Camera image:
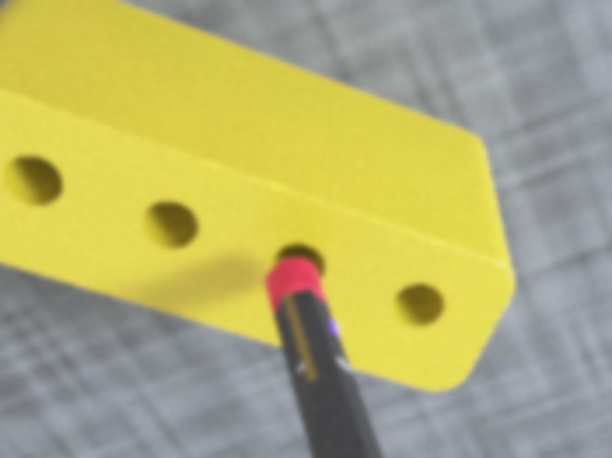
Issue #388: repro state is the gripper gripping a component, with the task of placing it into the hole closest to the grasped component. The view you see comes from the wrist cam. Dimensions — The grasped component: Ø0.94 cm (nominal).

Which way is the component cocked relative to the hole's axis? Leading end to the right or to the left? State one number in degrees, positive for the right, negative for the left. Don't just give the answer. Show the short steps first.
Leading end at [290, 277]
30 mm back along its center line: [323, 383]
If it were straight, that would be at [277, 387]
The difference has a component of 46.2 px to the right
At about 6.66 px/mm, that's 46.2 / 6.66 = 6.9 mm
Its back end leans asin(6.9 / 30) = 13° that way, so its leading end points to the left
=> -13
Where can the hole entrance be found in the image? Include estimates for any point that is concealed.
[298, 266]
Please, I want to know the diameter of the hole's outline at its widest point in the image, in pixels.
55
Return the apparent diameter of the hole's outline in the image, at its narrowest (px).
46
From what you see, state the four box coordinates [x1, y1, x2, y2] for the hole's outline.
[270, 243, 326, 289]
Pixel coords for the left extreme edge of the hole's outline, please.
[270, 263]
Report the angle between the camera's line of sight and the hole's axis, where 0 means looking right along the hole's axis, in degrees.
33
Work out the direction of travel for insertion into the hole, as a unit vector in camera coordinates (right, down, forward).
[-0.06, -0.51, 0.86]
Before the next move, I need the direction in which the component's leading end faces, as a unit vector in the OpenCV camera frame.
[-0.29, -0.49, 0.82]
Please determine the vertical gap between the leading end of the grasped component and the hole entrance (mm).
6.6
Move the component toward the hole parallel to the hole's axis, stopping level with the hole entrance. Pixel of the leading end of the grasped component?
[292, 257]
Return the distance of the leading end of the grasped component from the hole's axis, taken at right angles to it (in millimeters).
2.2
